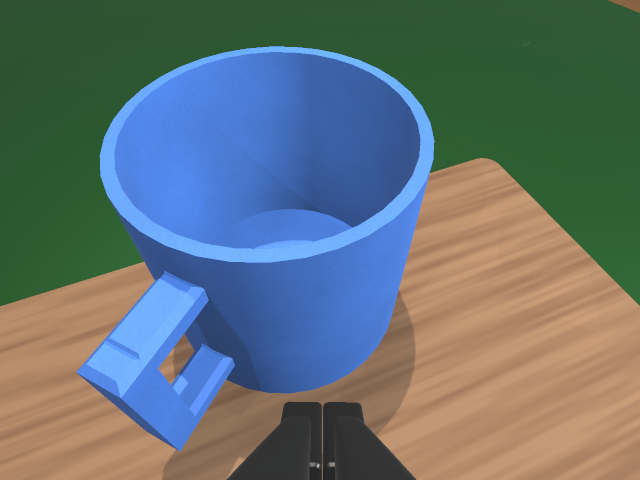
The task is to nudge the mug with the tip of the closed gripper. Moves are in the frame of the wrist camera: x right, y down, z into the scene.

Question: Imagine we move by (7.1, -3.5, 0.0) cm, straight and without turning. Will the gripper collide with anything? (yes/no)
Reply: no

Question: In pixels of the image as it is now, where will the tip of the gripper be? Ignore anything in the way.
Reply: (606, 295)
